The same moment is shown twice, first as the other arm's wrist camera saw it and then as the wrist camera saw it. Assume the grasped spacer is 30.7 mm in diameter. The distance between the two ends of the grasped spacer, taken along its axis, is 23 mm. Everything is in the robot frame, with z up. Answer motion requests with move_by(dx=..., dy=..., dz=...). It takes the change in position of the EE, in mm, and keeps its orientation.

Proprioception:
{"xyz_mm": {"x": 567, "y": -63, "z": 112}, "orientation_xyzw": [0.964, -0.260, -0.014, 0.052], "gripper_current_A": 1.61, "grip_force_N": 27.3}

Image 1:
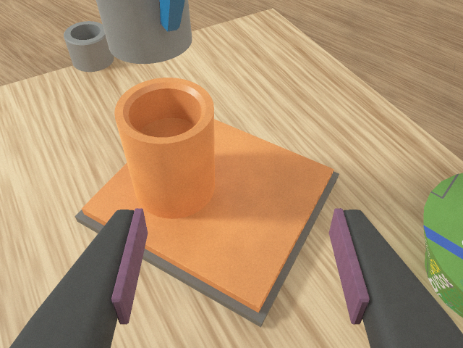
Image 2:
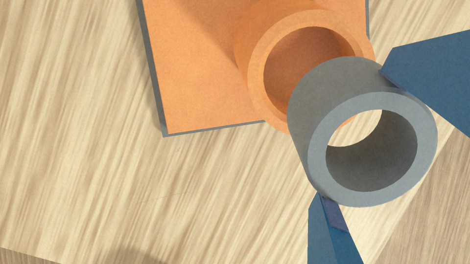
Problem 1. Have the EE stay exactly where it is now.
move_by(dx=0, dy=0, dz=0)
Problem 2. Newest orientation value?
[0.964, -0.260, -0.014, 0.052]
